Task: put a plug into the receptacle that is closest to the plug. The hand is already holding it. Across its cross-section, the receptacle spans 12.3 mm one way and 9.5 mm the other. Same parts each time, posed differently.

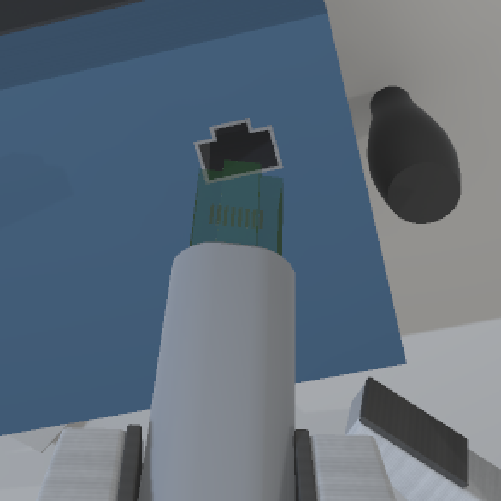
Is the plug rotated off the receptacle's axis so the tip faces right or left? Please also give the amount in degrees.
Right, 4.0°
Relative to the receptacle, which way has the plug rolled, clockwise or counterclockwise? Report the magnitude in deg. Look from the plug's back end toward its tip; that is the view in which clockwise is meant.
Clockwise, 19.2°
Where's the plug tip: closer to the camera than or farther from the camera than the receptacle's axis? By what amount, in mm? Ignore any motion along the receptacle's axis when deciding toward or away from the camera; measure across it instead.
Closer, 9.3 mm
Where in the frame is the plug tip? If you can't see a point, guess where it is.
(239, 188)

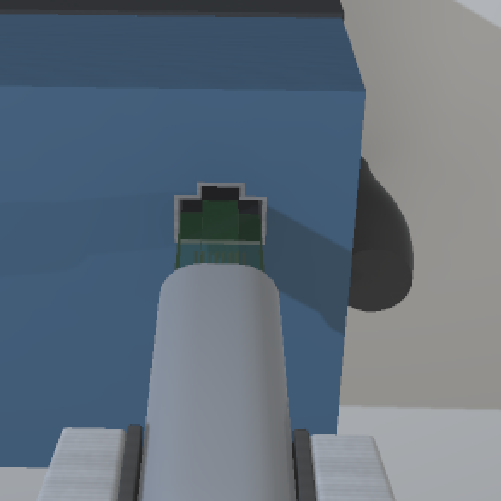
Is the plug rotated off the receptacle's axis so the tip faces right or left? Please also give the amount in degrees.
0.0°
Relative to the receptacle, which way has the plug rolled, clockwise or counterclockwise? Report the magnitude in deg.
0.0°
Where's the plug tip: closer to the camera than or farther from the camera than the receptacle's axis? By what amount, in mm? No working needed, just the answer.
0.0 mm
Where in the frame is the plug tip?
(220, 231)

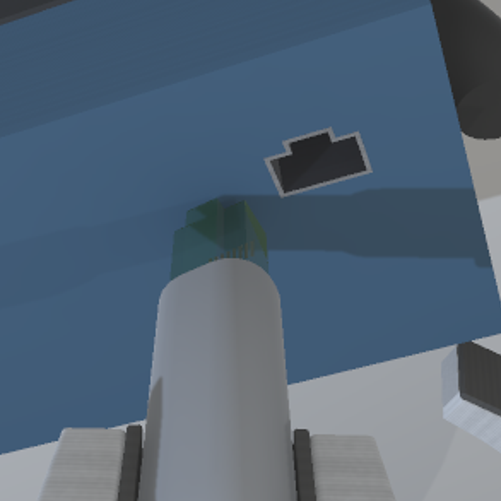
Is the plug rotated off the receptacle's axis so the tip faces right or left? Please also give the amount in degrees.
Right, 2.5°
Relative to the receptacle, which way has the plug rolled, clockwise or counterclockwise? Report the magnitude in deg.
Counterclockwise, 9.3°
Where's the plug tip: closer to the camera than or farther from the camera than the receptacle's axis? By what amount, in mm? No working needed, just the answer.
Farther, 8.8 mm
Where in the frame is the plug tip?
(220, 231)

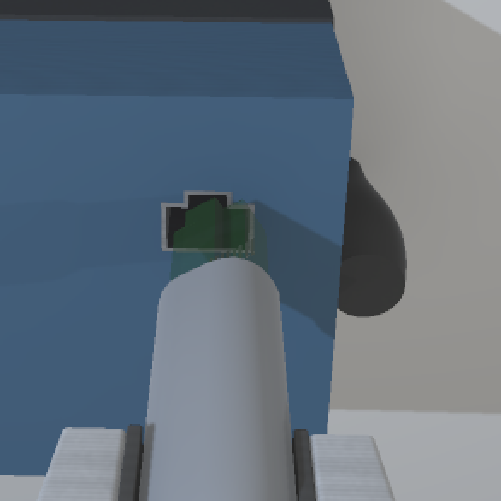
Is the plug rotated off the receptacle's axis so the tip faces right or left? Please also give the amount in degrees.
0.0°
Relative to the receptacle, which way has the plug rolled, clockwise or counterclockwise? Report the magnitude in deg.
Counterclockwise, 30.8°
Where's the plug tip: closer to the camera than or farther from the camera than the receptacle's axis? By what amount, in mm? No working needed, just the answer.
Closer, 0.5 mm
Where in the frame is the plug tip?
(220, 231)

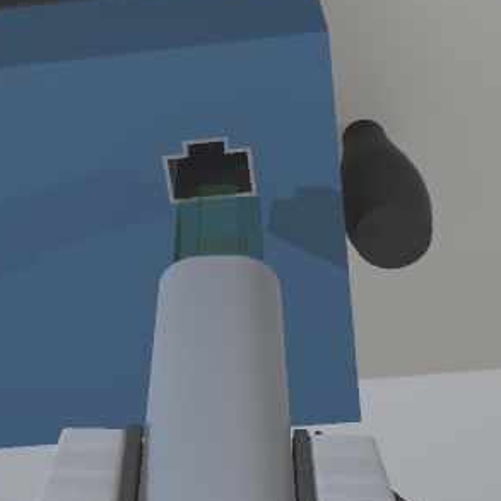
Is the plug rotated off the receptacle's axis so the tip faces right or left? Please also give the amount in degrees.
Left, 0.2°
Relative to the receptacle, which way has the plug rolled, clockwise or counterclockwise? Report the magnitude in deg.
Clockwise, 4.3°
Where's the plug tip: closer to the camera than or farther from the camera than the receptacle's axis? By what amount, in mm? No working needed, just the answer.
Farther, 0.5 mm
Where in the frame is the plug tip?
(220, 214)

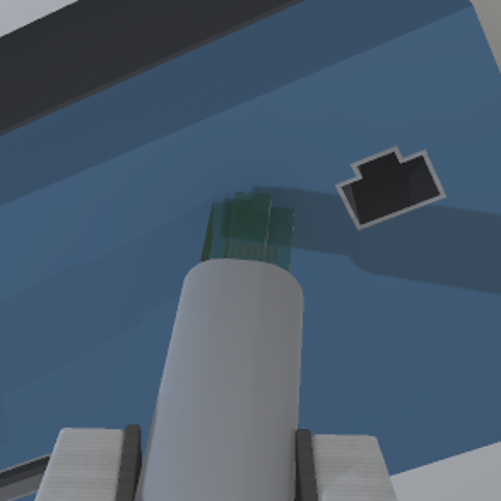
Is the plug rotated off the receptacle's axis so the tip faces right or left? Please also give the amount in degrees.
Right, 6.6°
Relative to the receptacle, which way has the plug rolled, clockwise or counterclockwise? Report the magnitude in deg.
Clockwise, 26.5°
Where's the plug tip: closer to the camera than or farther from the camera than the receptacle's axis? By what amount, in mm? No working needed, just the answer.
Farther, 1.0 mm
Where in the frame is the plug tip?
(252, 223)

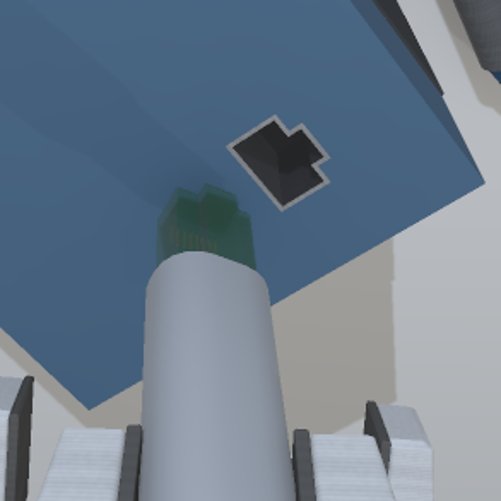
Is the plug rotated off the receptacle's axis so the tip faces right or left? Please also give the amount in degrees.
Left, 3.0°
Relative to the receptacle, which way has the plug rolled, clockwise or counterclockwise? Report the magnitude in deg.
Counterclockwise, 26.4°
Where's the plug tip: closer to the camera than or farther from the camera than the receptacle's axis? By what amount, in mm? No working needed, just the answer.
Farther, 7.6 mm
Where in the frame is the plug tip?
(203, 215)

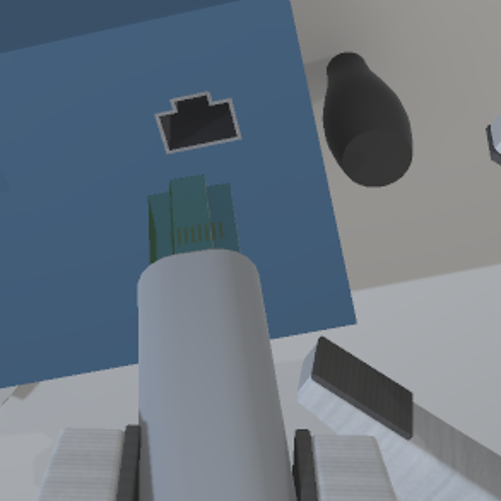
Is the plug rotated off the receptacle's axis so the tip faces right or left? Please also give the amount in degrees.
Left, 3.0°
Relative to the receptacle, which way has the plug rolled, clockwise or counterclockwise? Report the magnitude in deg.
Clockwise, 5.1°
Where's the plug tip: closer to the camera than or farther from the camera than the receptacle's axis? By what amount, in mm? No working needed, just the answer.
Closer, 4.3 mm
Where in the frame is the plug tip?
(192, 205)
